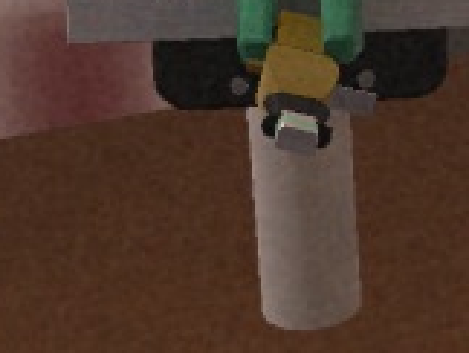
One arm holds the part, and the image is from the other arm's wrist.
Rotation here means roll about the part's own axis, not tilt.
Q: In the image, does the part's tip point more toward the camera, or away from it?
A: Toward
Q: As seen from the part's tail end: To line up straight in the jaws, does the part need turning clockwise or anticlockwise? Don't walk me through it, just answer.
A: Clockwise
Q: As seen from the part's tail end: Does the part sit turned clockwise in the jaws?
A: No
